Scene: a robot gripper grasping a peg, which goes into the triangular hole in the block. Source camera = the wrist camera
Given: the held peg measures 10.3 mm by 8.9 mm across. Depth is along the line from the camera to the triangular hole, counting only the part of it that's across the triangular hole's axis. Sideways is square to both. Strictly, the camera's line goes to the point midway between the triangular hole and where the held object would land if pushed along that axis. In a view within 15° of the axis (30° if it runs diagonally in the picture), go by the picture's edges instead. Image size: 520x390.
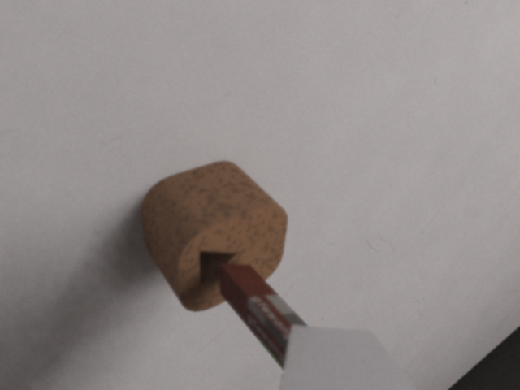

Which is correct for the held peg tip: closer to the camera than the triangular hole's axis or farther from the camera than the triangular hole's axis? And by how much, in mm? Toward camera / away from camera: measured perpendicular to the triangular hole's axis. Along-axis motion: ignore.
4.2 mm farther
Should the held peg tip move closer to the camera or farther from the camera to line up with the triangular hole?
Closer
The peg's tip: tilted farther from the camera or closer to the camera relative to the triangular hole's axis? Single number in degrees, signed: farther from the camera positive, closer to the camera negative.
1
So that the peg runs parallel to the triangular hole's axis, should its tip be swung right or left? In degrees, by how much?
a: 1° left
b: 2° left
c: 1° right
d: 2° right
d
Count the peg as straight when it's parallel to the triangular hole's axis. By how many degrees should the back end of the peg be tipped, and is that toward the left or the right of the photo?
2°, toward the left.
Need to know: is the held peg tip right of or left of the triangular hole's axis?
Right
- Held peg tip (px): x=230, y=274
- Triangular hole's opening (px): x=212, y=263
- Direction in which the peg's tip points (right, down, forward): [-0.59, -0.49, 0.64]
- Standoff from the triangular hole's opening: 2.7 mm
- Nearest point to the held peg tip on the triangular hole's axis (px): x=218, y=270
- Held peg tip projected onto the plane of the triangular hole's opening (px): x=224, y=267
